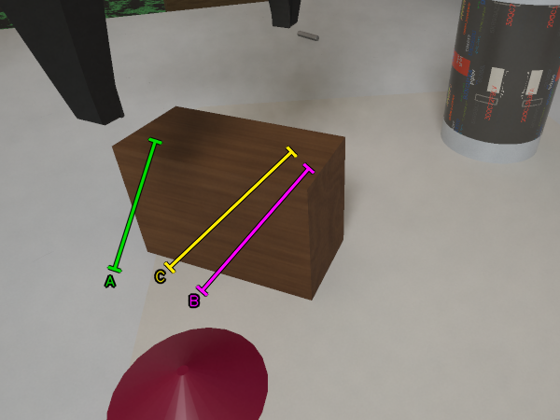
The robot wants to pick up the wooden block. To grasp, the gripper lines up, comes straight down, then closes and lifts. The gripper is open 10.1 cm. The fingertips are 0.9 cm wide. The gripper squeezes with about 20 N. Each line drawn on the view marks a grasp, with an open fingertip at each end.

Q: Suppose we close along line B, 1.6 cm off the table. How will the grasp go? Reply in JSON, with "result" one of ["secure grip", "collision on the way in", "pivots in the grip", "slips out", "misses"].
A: {"result": "secure grip"}
